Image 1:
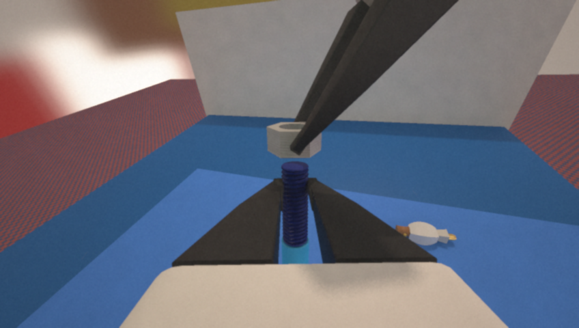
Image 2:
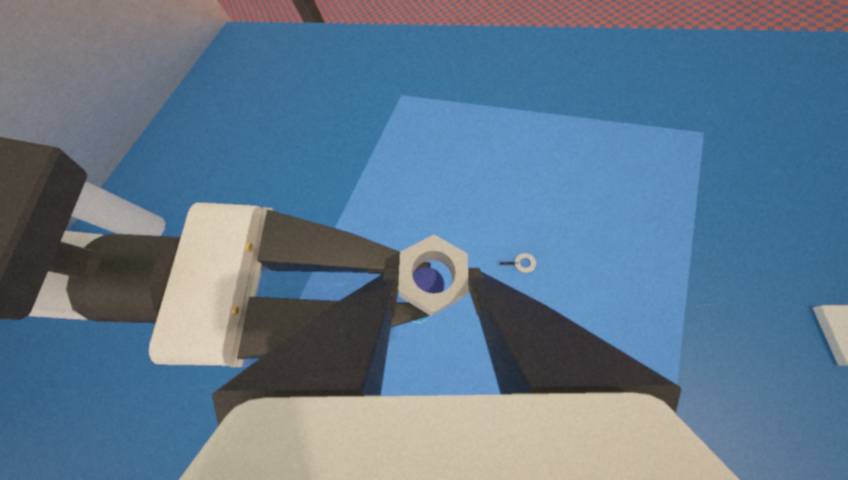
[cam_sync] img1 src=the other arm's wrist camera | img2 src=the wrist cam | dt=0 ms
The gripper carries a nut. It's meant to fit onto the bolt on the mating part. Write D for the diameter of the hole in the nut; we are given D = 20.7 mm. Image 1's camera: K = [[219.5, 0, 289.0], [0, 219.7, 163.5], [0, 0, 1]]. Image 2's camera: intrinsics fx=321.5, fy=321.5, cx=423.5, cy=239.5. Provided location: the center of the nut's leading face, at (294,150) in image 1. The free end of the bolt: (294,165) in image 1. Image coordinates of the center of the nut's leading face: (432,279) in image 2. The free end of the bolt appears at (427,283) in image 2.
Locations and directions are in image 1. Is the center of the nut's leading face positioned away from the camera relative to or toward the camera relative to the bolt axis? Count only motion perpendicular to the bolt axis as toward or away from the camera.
Away
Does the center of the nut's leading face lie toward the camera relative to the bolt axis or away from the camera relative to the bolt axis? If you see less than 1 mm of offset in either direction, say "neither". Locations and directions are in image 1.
Away
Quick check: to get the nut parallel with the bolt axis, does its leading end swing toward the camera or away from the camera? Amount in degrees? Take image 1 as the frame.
Toward, 2°
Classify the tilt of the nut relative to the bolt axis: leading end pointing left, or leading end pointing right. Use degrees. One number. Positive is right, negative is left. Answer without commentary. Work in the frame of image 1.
0
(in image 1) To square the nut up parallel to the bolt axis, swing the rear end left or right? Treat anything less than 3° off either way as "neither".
neither
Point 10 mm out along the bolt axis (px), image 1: (294,151)
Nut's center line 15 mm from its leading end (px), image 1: (294,129)
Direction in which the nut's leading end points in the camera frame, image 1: [0.01, 0.94, 0.35]
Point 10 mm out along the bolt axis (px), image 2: (428,279)
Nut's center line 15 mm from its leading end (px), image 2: (433,272)
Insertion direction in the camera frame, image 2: [-0.06, 0.33, 0.94]
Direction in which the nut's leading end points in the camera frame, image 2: [-0.02, 0.33, 0.94]
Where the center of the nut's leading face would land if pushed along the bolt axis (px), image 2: (430,283)
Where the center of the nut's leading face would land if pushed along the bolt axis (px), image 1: (294,164)
